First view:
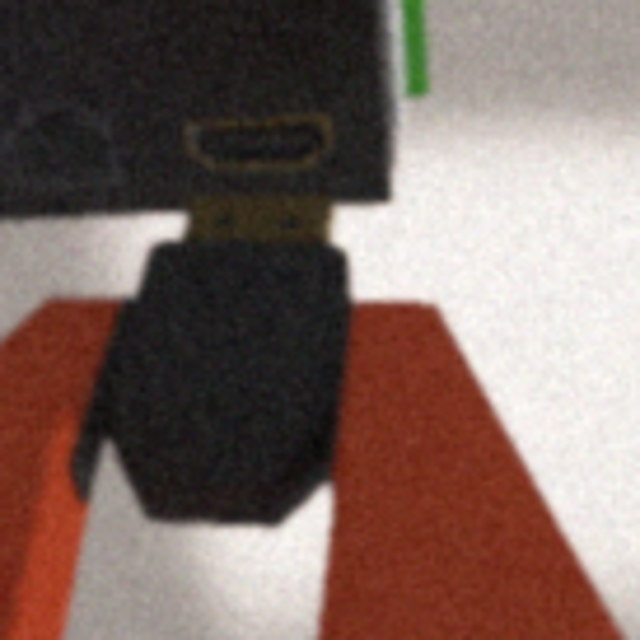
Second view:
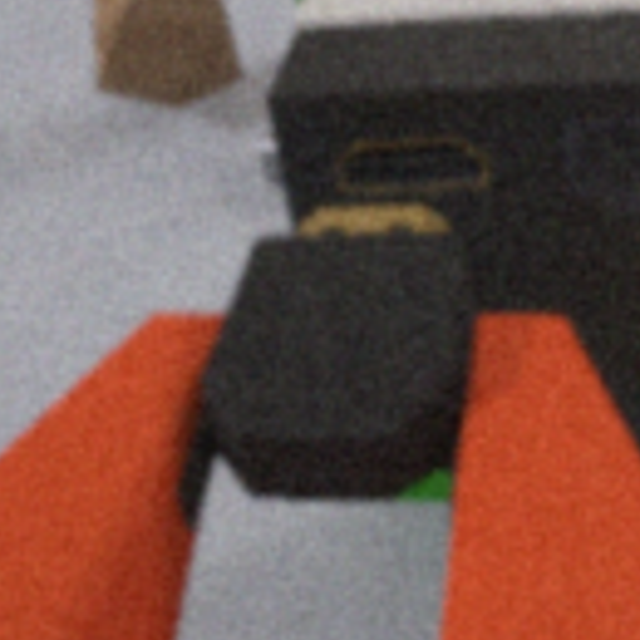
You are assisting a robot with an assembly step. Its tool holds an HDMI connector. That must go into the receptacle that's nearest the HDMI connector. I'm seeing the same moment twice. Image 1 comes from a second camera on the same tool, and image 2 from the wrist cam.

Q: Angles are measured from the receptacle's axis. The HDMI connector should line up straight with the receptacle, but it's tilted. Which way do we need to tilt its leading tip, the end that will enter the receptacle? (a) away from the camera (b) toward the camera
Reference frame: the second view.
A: b

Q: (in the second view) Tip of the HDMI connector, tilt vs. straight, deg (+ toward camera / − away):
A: -6.1°

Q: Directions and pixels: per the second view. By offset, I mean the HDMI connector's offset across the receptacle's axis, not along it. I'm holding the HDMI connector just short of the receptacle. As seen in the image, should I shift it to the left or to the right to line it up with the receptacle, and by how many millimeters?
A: To the right, 2.2 mm
